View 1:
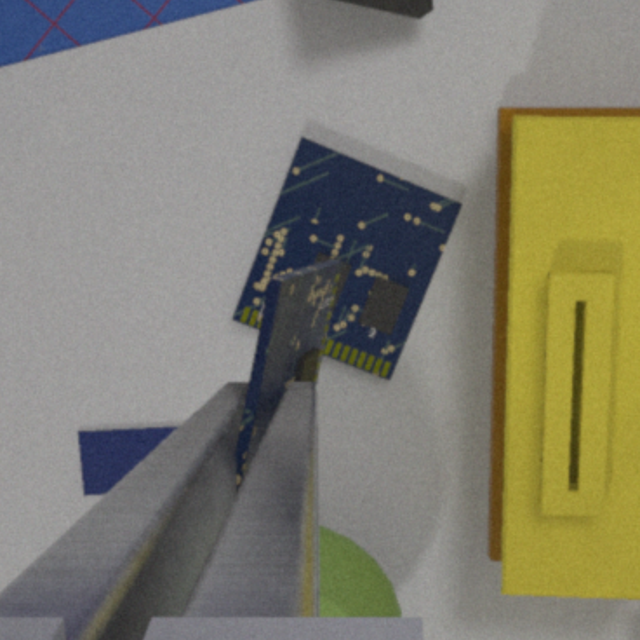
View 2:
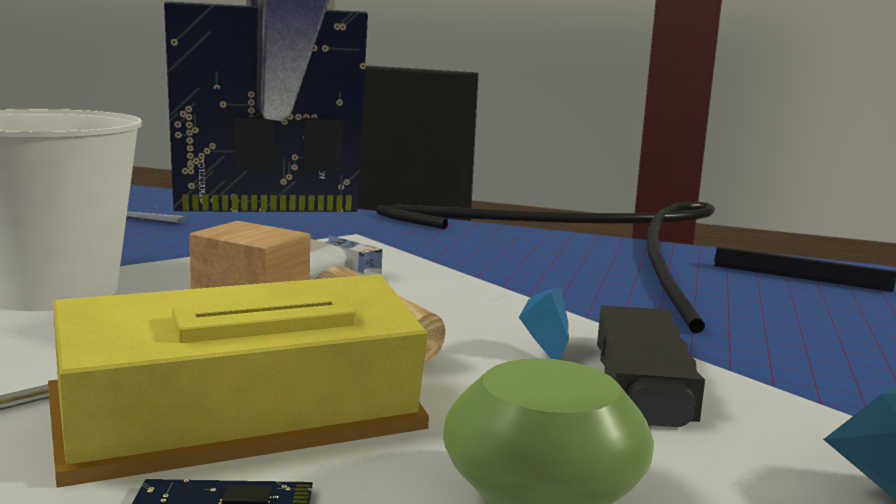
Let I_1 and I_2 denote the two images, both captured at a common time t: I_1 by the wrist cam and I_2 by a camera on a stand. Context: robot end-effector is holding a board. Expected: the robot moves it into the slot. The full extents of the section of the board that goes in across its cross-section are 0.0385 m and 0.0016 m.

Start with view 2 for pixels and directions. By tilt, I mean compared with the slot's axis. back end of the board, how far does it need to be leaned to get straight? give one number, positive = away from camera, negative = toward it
+3°

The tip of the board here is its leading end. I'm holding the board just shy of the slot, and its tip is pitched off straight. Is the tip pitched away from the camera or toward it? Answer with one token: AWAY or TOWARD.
AWAY

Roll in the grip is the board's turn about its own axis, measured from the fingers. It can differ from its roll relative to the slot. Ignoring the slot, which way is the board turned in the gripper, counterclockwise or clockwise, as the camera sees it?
It's turned clockwise in the gripper.

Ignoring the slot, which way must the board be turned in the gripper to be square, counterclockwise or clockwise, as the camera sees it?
It must be turned counterclockwise in the gripper.

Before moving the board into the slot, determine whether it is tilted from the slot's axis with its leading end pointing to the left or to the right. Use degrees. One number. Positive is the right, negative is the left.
2

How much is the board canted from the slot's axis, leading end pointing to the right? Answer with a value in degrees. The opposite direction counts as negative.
2

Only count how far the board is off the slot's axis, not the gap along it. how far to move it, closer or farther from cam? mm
farther, 47 mm

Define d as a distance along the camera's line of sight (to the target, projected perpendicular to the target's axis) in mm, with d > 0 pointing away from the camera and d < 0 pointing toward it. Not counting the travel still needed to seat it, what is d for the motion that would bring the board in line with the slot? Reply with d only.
47

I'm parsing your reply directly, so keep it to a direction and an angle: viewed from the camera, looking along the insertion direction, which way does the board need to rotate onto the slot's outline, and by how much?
counterclockwise 12°

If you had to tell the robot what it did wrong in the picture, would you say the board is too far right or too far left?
I'd say it's too far left.

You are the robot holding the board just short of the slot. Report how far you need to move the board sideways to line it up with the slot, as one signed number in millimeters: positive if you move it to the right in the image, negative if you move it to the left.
+1 mm

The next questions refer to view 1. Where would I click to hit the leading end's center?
(313, 378)

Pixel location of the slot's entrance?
(576, 397)

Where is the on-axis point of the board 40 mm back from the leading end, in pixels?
(251, 427)

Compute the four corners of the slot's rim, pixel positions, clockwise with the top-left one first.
(575, 300), (586, 300), (578, 491), (568, 491)

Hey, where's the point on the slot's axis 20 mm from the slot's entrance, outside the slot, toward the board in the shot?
(583, 420)

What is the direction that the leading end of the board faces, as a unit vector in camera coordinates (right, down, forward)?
[0.12, -0.18, 0.98]

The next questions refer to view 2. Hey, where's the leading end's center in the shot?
(267, 210)

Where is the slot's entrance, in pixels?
(266, 308)

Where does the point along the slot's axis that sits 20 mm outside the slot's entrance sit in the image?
(269, 244)

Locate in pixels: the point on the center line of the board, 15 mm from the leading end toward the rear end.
(267, 144)

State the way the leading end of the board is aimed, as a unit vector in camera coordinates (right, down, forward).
[-0.09, 0.89, 0.45]

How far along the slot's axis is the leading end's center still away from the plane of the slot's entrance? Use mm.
49 mm

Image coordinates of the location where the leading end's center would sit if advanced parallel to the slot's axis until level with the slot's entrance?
(259, 403)

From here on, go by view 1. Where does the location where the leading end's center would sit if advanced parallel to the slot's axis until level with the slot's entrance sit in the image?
(352, 330)
